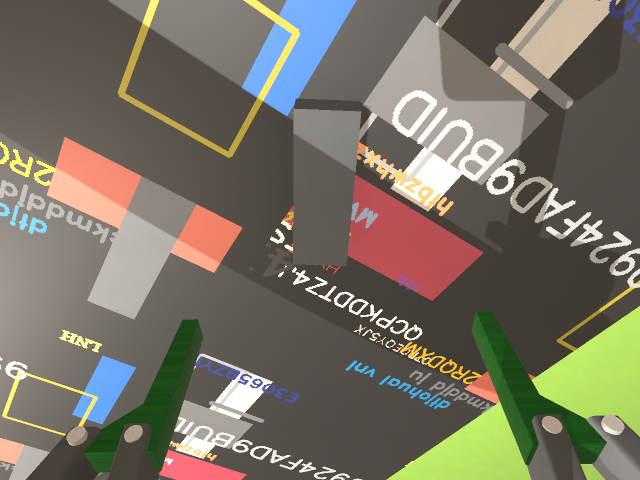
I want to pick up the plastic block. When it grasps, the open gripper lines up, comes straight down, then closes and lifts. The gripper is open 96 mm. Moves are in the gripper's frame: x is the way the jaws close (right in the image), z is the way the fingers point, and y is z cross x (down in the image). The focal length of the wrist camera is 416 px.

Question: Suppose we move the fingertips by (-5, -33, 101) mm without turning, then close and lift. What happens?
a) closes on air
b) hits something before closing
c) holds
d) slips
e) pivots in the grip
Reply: c

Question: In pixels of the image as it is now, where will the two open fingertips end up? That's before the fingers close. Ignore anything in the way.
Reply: (226, 137) and (414, 129)

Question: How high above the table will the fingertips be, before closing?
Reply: 7 mm
